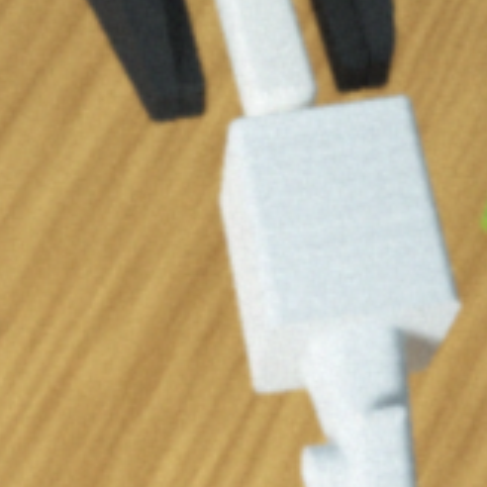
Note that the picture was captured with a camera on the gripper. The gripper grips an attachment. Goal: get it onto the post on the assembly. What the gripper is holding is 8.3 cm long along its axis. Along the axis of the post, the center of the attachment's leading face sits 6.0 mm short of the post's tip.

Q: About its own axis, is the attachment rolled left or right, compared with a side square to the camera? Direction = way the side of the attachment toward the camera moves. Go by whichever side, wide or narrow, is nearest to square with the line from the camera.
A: right

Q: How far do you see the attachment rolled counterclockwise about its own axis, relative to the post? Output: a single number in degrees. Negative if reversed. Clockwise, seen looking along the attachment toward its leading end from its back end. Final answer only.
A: 0

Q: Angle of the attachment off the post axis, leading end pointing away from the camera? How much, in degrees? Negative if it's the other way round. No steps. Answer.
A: -8

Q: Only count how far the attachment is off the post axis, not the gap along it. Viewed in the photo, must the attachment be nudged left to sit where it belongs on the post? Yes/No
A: Yes

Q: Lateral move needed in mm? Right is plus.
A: -1.1 mm

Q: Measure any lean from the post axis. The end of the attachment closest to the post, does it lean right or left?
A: It leans right.

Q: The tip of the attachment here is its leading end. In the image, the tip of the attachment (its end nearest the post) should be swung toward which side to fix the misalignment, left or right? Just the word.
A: left

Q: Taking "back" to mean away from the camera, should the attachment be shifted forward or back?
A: back

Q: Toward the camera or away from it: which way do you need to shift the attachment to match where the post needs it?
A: Away

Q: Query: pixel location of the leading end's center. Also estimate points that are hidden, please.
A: [310, 151]

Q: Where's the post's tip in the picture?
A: [285, 118]

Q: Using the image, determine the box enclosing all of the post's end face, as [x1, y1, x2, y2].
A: [261, 99, 310, 136]

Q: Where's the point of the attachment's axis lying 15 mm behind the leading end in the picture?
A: [348, 331]

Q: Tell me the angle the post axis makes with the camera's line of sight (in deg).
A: 52

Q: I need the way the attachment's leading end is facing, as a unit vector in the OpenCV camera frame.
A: [-0.11, -0.93, 0.34]

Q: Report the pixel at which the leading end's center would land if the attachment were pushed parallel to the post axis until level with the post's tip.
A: [293, 90]
